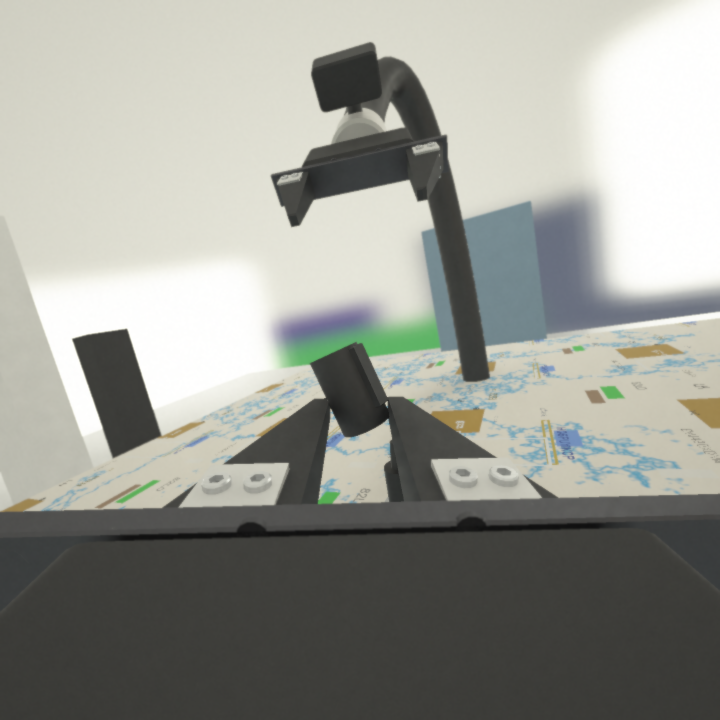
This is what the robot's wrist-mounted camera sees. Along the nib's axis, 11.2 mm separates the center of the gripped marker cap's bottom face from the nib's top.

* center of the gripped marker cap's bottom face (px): [367, 425]
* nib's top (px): [395, 440]
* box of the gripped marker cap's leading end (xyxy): [344, 413, 390, 438]
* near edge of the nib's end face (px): [395, 443]
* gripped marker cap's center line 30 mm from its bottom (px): [333, 352]
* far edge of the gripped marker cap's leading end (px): [367, 419]
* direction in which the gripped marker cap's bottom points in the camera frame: [0.42, 0.91, 0.05]
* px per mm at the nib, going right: 2.5
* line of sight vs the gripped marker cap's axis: 77°
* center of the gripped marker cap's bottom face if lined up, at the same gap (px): [389, 414]
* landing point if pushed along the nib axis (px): [373, 452]
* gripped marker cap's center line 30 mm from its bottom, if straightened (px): [350, 347]
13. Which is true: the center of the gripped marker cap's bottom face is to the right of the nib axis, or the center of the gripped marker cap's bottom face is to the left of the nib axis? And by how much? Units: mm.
left, 9 mm
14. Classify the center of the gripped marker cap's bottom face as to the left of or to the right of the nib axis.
left
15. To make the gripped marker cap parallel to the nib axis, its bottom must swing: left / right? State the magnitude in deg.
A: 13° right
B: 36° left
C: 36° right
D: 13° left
D
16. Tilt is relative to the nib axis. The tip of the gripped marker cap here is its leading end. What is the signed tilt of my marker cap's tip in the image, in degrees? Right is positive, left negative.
13°
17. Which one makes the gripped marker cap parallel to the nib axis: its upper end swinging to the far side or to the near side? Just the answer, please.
near side
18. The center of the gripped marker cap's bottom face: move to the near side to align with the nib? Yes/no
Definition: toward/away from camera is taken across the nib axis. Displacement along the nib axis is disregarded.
no
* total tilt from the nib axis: 14°
